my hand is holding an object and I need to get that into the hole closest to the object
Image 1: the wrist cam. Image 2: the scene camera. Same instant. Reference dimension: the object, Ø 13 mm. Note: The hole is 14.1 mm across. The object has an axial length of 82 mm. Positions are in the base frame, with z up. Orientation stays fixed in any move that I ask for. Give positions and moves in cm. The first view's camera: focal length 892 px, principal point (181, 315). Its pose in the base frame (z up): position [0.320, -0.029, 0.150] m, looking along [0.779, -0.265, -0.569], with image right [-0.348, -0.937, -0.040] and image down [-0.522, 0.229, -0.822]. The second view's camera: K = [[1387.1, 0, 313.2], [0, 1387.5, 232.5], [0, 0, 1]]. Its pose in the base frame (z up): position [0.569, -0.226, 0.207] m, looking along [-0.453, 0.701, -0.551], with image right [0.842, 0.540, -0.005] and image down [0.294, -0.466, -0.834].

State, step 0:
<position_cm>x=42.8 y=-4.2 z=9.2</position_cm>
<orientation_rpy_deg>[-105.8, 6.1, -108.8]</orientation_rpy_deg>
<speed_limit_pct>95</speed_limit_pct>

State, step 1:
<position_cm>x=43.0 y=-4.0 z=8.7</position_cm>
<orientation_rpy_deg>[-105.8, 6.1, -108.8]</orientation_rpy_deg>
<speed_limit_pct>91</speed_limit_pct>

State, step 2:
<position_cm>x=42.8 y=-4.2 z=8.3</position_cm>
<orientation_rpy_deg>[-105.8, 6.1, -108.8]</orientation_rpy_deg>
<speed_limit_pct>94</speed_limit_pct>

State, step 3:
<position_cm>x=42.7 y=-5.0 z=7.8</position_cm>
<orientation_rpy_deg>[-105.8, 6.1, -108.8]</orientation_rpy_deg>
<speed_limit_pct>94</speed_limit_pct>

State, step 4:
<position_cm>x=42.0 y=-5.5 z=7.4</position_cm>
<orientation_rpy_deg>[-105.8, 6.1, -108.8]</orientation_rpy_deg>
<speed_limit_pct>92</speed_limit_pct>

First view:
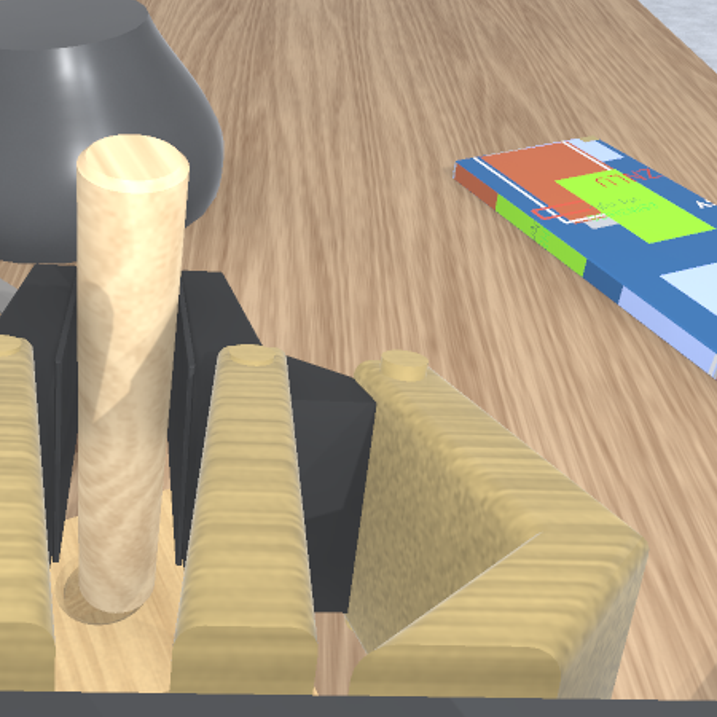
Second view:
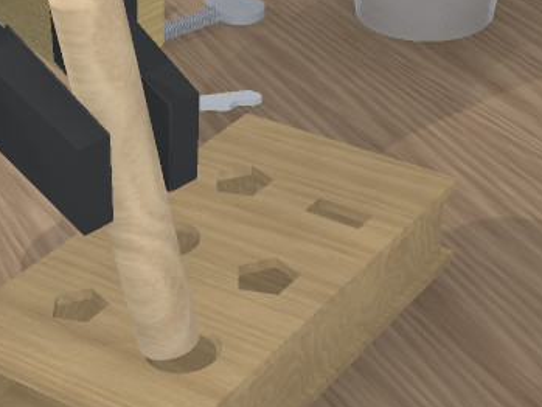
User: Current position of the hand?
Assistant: x=42.0 y=-5.5 z=7.4

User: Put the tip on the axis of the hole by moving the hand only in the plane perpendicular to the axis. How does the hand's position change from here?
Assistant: x=0.2 y=0.2 z=0.0
